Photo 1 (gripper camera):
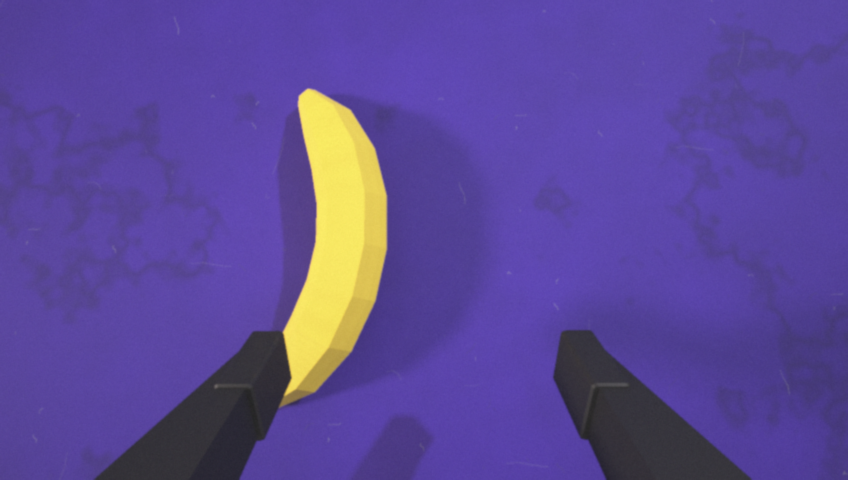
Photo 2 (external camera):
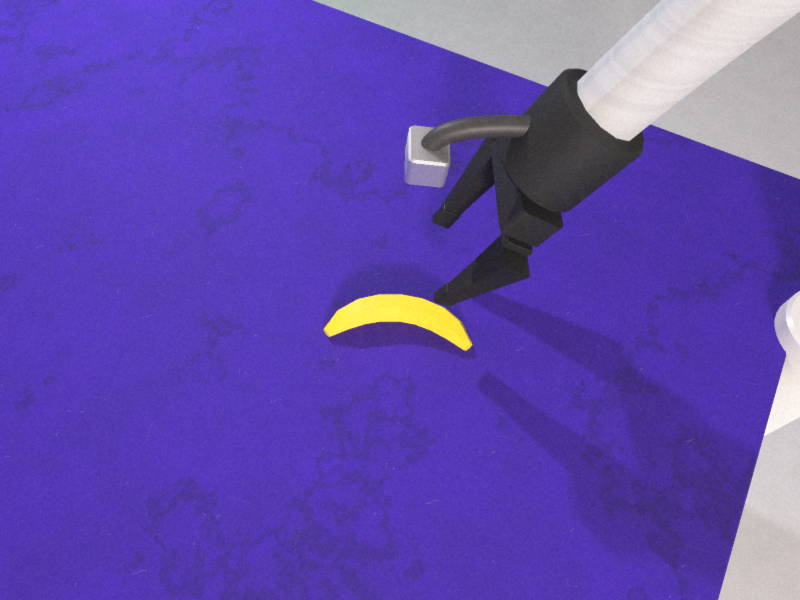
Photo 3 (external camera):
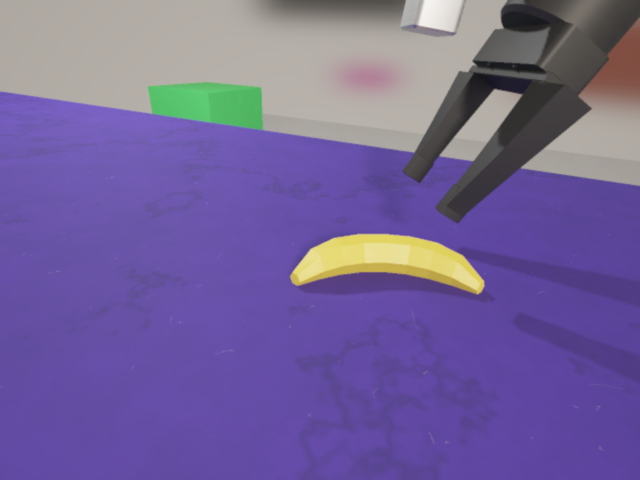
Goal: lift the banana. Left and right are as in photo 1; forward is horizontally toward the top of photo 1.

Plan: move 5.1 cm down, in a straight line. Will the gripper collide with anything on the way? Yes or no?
Yes

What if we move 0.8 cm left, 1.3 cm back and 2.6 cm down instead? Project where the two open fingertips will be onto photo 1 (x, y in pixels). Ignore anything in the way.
[291, 379] and [508, 378]

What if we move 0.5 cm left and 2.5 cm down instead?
[301, 342] and [516, 341]
